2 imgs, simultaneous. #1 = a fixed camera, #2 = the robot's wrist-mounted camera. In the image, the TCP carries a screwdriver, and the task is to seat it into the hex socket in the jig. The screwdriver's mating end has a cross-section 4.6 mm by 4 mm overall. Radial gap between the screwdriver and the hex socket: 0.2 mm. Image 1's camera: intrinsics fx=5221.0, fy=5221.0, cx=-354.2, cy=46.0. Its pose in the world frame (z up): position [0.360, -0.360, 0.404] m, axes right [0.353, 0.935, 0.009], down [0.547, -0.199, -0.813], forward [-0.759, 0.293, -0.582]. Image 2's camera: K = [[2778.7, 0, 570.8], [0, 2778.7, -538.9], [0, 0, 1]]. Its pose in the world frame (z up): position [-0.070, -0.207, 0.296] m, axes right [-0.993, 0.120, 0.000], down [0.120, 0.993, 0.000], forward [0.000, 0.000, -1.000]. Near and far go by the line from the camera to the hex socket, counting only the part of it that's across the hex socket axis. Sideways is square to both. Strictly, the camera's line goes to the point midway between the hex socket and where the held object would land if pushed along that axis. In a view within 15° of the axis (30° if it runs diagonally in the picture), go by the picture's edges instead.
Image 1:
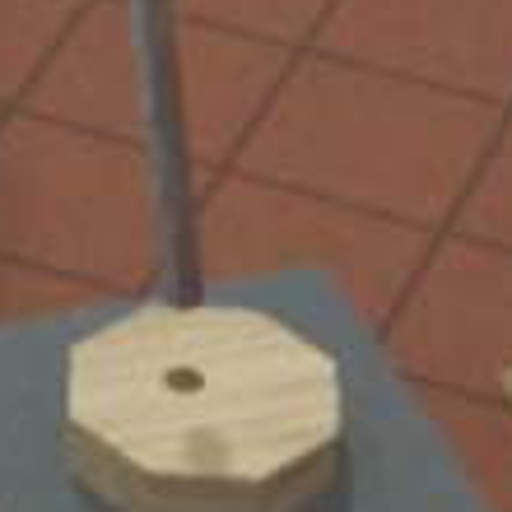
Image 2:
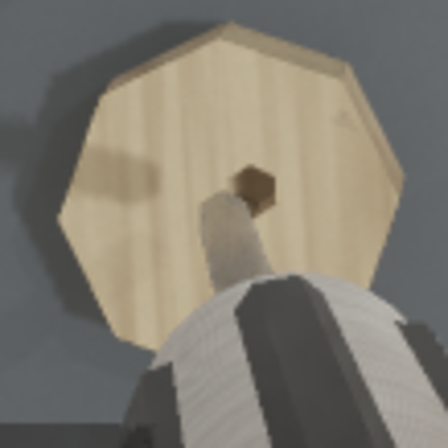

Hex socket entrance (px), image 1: (184, 380)
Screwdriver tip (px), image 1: (186, 302)
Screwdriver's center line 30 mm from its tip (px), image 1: (157, 60)
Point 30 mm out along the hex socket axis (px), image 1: (203, 160)
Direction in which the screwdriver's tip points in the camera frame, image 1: [0.15, 0.87, 0.46]
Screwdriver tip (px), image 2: (222, 215)
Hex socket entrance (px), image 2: (251, 192)
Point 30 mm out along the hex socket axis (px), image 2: (208, 289)
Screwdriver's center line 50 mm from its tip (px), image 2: (255, 319)
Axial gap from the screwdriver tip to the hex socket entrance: 1.19 cm
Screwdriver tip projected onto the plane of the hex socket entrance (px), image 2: (238, 180)
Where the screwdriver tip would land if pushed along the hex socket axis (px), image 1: (178, 388)
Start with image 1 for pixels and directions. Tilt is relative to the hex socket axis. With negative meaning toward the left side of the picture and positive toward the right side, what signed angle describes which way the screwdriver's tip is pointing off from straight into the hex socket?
+10°
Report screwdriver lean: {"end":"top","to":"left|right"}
{"end":"top","to":"left"}
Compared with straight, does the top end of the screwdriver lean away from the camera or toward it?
away
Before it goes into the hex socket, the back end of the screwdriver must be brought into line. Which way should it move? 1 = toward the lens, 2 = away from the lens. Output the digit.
1
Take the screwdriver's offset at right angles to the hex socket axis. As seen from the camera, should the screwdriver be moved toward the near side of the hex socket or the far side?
far
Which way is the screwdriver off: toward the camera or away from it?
Toward the camera, 1.5 mm.
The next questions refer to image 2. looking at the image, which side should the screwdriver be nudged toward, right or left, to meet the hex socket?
right
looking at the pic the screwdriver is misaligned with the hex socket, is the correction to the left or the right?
to the right
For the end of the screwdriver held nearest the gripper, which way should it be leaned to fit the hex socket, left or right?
left
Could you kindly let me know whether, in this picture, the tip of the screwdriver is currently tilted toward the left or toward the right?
The tip is tilted toward the left.
